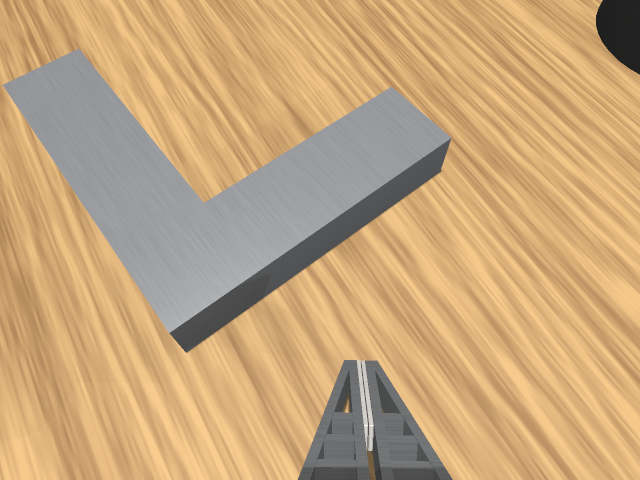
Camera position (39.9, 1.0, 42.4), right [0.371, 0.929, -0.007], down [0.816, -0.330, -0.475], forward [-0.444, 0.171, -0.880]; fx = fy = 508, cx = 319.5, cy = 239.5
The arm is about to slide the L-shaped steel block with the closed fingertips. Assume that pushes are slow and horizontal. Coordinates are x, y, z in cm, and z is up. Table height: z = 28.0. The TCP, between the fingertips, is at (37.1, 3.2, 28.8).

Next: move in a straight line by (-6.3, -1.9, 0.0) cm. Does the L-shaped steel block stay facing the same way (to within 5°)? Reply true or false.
true
